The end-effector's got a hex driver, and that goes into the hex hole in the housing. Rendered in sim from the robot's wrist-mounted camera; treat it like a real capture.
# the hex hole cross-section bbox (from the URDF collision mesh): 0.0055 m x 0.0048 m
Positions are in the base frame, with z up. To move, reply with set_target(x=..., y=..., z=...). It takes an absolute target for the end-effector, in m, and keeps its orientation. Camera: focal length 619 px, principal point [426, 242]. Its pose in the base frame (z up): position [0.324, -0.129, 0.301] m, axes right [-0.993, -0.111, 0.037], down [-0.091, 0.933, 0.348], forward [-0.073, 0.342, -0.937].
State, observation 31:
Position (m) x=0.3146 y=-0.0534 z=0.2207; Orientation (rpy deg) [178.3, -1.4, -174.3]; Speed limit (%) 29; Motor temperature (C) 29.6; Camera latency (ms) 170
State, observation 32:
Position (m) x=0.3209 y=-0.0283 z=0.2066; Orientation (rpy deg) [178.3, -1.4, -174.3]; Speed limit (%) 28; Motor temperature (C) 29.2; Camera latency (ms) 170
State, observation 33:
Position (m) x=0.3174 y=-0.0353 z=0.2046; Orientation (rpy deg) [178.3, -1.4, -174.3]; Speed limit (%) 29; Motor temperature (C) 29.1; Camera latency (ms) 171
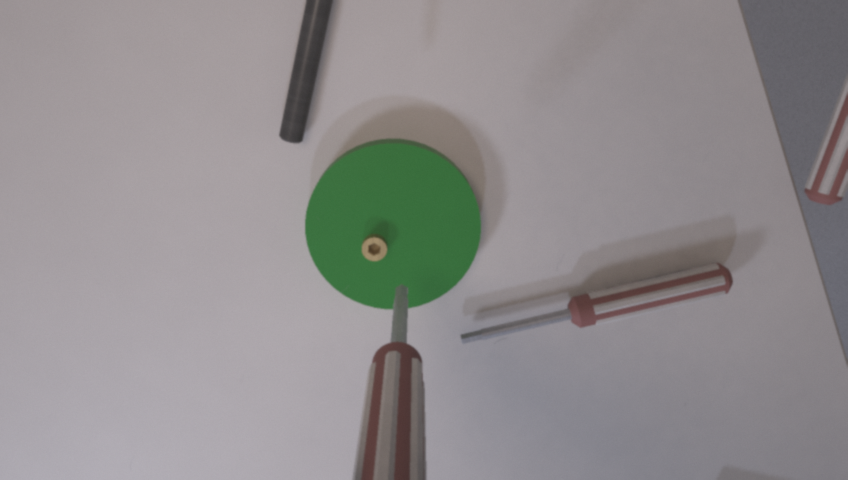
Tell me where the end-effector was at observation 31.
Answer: x=0.3146 y=-0.0534 z=0.2207
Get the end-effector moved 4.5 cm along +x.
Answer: set_target(x=0.3624, y=-0.0353, z=0.2046)
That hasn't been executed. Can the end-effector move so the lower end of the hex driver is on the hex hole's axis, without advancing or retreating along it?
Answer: set_target(x=0.3295, y=-0.0369, z=0.2046)
